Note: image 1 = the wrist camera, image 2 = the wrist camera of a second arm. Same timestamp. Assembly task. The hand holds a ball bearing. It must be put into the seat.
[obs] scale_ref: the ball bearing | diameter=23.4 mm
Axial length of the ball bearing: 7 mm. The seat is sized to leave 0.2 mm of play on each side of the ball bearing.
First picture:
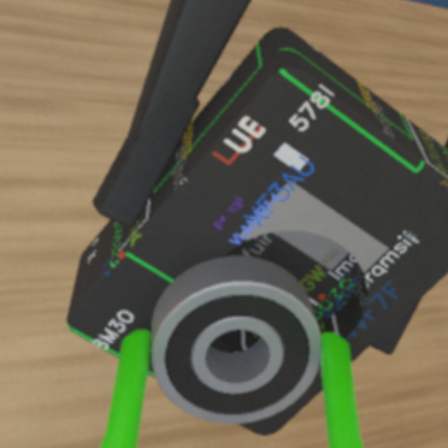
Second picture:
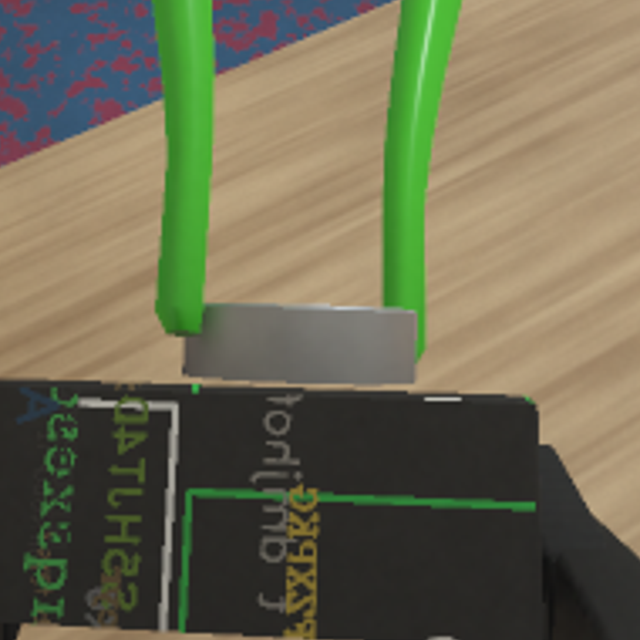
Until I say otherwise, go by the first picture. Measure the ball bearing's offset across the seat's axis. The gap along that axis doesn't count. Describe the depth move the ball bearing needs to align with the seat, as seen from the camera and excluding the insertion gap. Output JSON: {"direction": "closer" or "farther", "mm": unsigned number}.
{"direction": "closer", "mm": 2}
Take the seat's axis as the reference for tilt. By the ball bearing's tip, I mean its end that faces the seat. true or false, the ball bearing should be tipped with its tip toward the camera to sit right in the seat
true
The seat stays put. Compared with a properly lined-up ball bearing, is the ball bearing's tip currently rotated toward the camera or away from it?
The tip is rotated 4.5° away from the camera.
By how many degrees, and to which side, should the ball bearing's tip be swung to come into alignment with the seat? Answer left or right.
3.8 degrees, right
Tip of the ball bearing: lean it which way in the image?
Right
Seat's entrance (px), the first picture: x=286, y=299
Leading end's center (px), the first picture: x=233, y=327
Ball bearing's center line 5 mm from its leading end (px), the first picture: x=236, y=347
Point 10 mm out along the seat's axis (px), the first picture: x=292, y=344
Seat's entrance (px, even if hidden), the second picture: x=245, y=401
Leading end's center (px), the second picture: x=299, y=377
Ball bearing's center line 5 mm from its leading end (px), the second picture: x=300, y=327
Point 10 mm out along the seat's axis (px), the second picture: x=250, y=295
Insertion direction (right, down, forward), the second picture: [-0.04, 0.96, -0.27]
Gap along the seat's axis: 3 mm
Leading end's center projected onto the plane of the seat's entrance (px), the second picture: x=298, y=406
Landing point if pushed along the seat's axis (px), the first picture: x=232, y=315
